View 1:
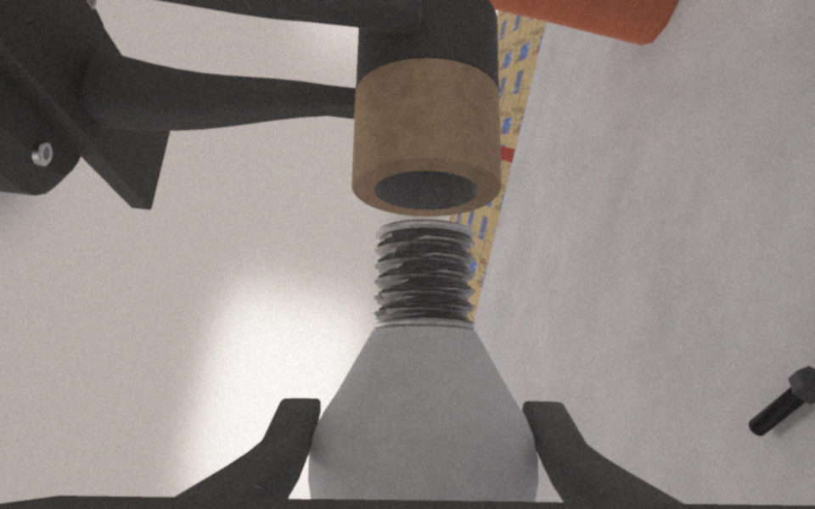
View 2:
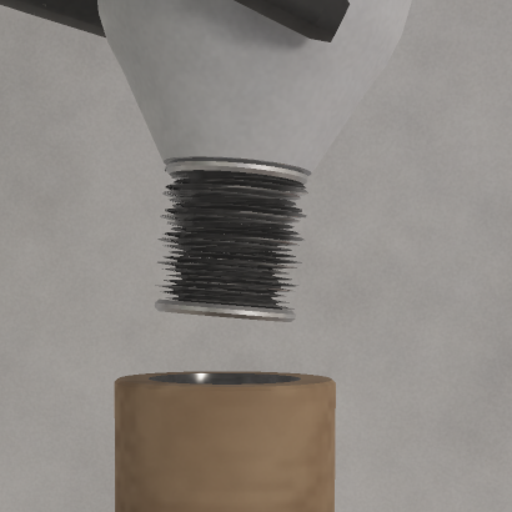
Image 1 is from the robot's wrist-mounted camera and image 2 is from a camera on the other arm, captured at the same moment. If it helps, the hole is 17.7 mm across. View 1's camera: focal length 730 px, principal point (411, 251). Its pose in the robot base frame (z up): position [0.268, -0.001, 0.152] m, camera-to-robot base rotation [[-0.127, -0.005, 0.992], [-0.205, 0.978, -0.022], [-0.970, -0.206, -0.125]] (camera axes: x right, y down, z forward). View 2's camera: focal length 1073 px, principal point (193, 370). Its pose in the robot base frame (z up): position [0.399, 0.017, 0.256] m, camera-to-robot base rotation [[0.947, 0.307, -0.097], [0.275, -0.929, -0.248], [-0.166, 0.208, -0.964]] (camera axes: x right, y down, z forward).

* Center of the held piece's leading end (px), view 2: (224, 316)
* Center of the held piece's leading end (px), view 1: (425, 231)
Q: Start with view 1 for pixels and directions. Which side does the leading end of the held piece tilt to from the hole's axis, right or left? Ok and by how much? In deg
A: 0 degrees
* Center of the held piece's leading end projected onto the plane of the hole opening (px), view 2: (224, 378)
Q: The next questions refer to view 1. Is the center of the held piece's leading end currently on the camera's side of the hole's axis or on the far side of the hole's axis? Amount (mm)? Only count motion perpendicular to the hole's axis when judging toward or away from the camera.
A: 0.0 mm
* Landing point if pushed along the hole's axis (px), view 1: (425, 191)
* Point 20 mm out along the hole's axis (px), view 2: (225, 204)
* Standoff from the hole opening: 7.2 mm
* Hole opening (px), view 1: (426, 191)
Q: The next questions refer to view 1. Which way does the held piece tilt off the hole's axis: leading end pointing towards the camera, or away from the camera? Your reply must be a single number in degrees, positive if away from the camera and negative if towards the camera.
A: -5
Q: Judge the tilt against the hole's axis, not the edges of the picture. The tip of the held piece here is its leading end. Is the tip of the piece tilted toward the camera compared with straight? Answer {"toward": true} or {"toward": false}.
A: {"toward": true}
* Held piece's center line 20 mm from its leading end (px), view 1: (424, 350)
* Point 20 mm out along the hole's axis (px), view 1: (424, 305)
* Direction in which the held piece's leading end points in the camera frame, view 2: [-0.08, 0.99, 0.06]
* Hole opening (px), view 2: (224, 378)
